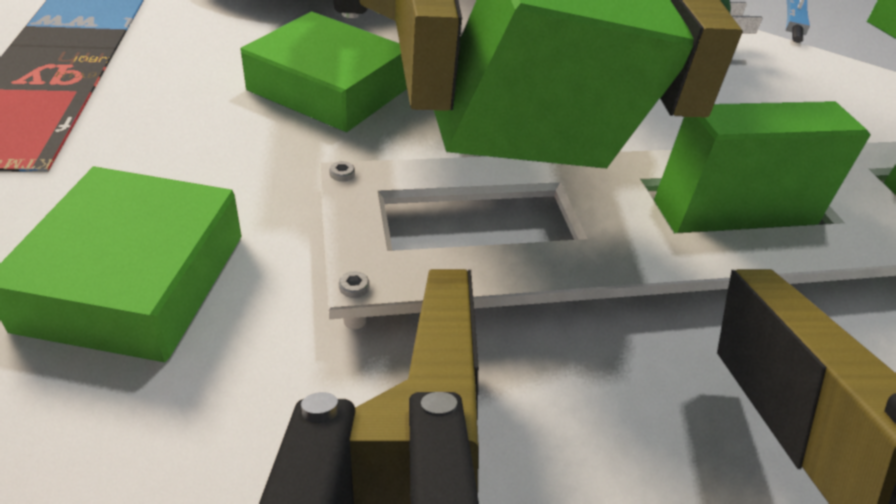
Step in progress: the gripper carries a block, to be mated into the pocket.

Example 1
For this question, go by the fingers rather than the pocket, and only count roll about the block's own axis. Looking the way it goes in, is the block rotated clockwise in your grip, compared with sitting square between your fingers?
No
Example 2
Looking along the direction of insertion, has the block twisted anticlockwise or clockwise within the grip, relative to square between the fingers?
anticlockwise
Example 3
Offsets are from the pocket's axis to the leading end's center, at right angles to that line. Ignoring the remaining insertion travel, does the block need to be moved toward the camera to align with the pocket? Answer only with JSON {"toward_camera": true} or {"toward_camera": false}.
{"toward_camera": true}
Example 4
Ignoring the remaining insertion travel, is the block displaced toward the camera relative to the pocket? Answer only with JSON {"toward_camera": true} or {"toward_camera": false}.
{"toward_camera": false}
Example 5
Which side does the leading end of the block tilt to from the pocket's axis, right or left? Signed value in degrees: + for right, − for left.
-17
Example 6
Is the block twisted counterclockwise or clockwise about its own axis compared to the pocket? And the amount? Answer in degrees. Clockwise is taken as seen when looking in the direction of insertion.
Counterclockwise, 5°
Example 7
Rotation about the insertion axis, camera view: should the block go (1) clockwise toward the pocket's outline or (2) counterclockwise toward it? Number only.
1
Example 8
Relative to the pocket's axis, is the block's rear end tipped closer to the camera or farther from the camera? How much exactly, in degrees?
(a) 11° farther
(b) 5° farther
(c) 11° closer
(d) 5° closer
d
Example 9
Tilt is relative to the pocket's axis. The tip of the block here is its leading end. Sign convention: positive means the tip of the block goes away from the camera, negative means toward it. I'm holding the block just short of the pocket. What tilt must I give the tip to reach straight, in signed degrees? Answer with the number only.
-5
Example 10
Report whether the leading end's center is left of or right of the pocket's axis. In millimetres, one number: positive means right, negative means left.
+6
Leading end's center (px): (519,139)
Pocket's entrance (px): (480,214)
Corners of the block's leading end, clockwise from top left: (434,109), (582,128), (600,168), (447,152)
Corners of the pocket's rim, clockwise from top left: (383,193), (556,185), (580,235), (392,246)
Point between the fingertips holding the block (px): (573,70)
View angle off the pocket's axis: 51°
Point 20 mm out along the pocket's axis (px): (490,143)
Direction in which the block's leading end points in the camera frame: [-0.34, 0.59, 0.73]
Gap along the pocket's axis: 21 mm
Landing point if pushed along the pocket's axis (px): (506,212)
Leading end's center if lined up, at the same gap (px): (490,140)
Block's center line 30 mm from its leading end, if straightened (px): (543,5)
